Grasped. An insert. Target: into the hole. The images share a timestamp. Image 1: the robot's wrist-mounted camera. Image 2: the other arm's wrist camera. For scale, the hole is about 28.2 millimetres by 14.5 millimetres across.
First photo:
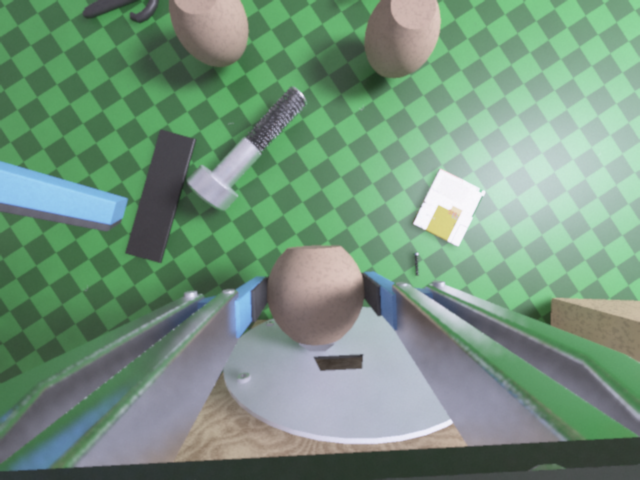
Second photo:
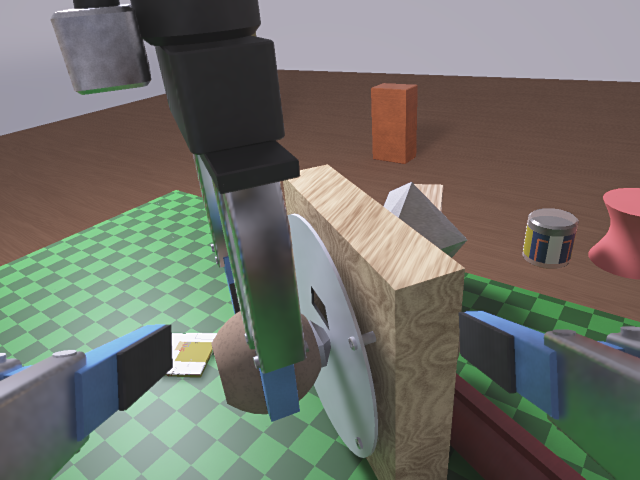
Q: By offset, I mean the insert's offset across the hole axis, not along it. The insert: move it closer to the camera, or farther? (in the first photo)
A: Closer
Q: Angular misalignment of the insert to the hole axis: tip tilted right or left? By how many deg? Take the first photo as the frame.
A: Left, 0.1°
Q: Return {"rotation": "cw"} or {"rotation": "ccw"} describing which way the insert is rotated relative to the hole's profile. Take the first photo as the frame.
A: {"rotation": "cw"}
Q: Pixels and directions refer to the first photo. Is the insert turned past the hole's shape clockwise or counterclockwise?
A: clockwise
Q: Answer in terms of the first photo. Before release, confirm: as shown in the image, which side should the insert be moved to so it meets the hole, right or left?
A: Right
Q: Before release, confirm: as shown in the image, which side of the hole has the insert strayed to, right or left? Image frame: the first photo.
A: Left
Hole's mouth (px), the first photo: (339, 362)
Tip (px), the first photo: (317, 349)
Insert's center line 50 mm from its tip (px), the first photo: (314, 263)
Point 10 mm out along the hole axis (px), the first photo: (338, 343)
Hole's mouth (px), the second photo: (319, 306)
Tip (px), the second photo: (326, 337)
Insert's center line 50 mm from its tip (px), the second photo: (237, 366)
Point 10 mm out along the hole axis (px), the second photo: (302, 311)
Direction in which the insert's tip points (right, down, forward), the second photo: [0.93, -0.24, 0.28]
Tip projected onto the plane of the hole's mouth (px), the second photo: (328, 336)
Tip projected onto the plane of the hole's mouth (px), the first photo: (318, 350)
